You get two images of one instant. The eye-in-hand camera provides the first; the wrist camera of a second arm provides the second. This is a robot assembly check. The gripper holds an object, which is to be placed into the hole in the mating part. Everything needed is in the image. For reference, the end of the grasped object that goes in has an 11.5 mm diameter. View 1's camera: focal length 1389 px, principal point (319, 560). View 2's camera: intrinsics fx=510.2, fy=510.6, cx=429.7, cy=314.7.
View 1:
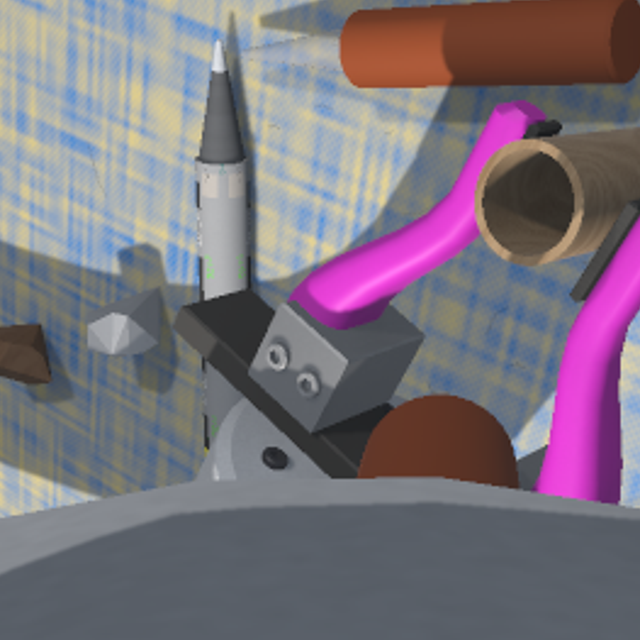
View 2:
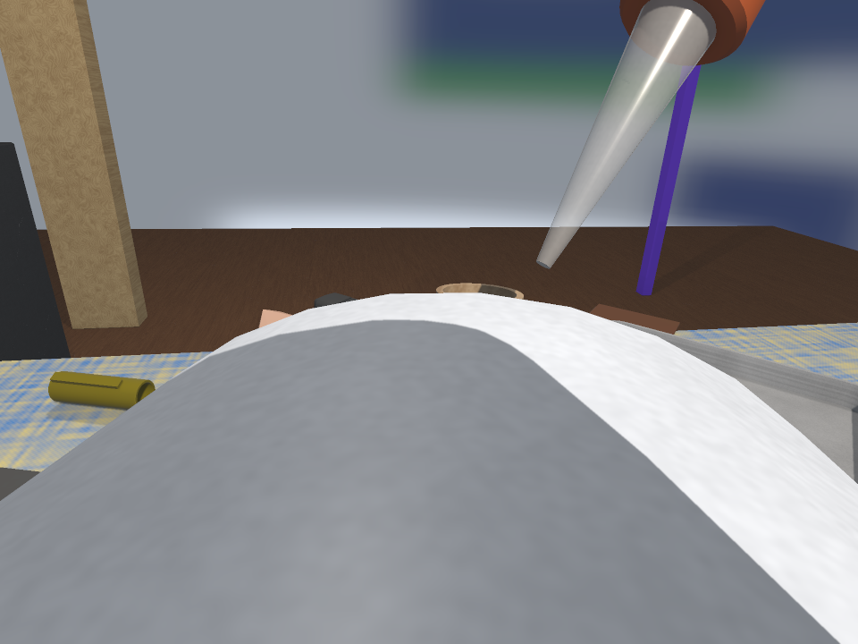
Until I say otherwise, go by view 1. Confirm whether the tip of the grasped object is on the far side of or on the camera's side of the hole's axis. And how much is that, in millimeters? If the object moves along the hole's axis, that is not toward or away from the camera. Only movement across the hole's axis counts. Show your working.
View 1: tip at (444, 398), hole at (527, 203)
View 2: tip at (543, 264), hole at (479, 292)
Let g be the gap along the axis, d the offset away from view 1's camera, and s the offset downward in view 1
s ≈ 24.3 mm
In view 1 it looks 16.1 mm out along the axis: 0.48 g + 0.87 d - 0.11 s = 16.1
In view 2 it looks 4.7 mm out along the axis: 0.98 g - 0.16 d - 0.13 s = 4.7
Solving: g = 10.6 mm, d = 15.7 mm
So: Far side, 15.7 mm

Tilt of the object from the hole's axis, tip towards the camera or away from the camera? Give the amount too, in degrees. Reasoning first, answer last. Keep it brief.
Tip at (444, 398)
30 mm back along its center line: (440, 446)
If it were straight, that would be at (327, 441)
The difference has a component of 89.4 px towards the camera
At about 6.12 px/mm, that's 89.4 / 6.12 = 14.6 mm
Its back end leans asin(14.6 / 30) = 29° that way, so its tip points away from the camera
So: Away, 29 degrees

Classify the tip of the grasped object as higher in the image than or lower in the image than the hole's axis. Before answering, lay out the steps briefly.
Tip at (444, 398), hole at (527, 203)
Gap along the axis ≈ 10.6 mm
Pushed straight in, it lands at (479, 385)
Its miss has a component of 162.4 px down in the image
Scale that way ≈ 6.7 px/mm
Offset = 162.4 / 6.7 = 24.2 mm
So: Lower

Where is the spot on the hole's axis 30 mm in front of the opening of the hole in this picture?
(417, 222)

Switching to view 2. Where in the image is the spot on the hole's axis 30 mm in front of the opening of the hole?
(491, 138)

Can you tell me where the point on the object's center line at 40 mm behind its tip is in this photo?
(673, 31)

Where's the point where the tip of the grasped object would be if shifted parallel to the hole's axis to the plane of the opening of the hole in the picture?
(535, 333)

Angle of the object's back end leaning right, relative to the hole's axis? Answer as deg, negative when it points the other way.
24

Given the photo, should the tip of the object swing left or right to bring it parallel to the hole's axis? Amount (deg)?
Right, 24 degrees
